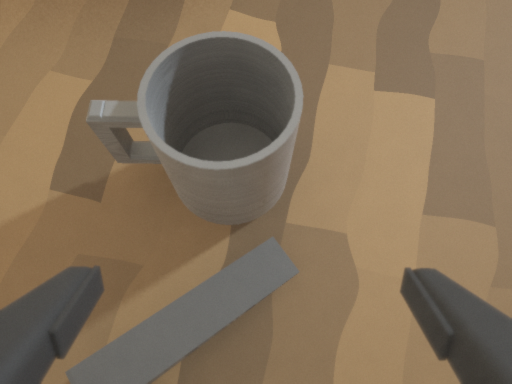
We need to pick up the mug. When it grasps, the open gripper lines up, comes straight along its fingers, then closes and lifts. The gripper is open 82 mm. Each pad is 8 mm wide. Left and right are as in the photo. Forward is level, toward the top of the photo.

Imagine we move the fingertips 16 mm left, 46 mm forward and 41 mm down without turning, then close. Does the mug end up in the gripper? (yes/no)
no

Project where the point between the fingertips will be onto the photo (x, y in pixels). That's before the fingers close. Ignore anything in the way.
[216, 183]
